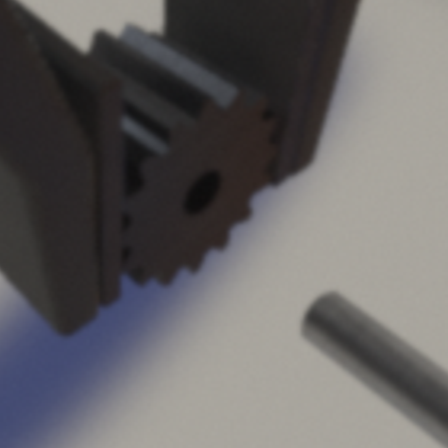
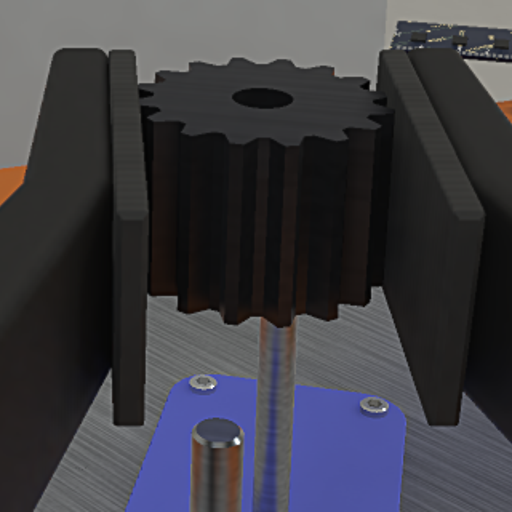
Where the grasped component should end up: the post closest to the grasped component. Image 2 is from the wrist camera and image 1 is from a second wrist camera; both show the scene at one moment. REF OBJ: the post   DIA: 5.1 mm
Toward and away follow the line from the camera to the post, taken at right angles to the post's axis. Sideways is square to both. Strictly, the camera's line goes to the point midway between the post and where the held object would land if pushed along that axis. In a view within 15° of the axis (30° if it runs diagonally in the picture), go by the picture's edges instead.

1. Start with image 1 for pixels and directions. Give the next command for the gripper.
Move the grasped component 2.8 mm toward the bottom of the picture and 1.3 mm nearer to the camera. Then slide it straight on.
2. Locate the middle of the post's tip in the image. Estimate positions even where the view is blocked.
[316, 312]
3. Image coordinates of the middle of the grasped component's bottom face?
[202, 193]
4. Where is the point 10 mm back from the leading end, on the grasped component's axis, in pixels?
[138, 147]
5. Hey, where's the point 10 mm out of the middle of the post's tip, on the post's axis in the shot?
[235, 251]
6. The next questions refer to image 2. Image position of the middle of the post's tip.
[218, 429]
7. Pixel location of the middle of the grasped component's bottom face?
[256, 266]
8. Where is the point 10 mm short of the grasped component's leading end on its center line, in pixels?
[260, 166]
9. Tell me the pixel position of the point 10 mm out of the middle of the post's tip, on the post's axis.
[221, 337]
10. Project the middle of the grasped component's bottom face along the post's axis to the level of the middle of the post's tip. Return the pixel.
[249, 432]
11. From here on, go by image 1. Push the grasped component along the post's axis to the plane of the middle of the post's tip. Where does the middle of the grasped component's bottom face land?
[338, 290]
